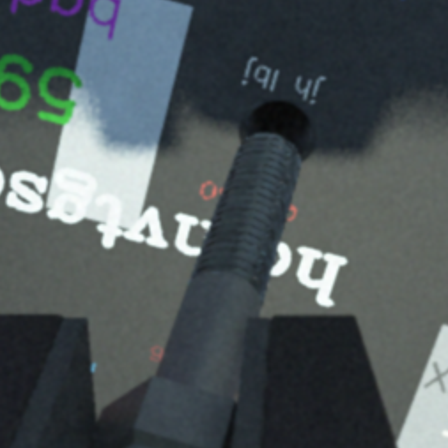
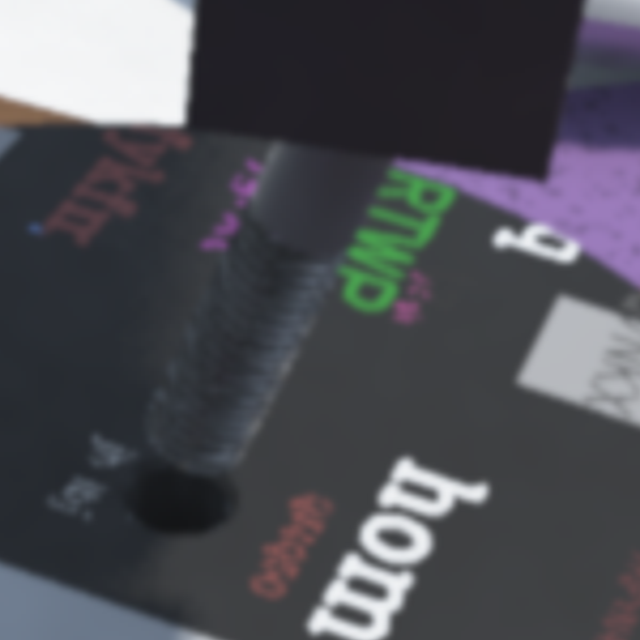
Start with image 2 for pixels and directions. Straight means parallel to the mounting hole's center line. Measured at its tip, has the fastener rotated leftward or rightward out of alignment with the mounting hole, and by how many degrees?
Leftward, 14°
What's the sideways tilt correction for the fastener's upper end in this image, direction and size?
Left, 14°
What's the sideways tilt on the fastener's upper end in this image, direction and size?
Right, 14°
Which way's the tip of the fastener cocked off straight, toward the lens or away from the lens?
Away
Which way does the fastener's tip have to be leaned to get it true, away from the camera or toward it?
Toward
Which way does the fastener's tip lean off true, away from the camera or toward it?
Away
